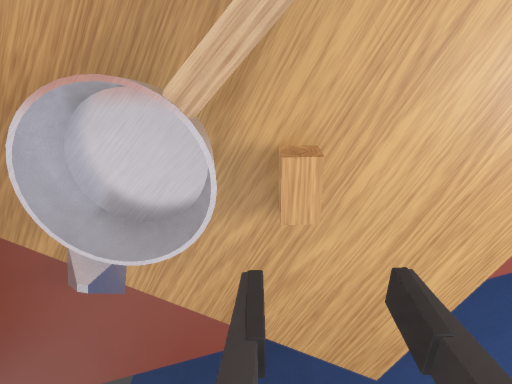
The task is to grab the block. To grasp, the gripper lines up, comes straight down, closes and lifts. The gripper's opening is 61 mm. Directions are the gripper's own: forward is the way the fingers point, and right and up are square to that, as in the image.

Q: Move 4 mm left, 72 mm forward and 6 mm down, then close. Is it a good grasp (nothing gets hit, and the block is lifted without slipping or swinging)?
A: No

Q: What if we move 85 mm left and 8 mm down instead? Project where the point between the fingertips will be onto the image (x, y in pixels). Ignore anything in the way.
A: (155, 302)

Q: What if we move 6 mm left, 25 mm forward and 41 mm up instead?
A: (309, 189)

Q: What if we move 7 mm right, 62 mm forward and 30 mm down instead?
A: (314, 258)

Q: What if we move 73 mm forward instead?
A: (304, 213)
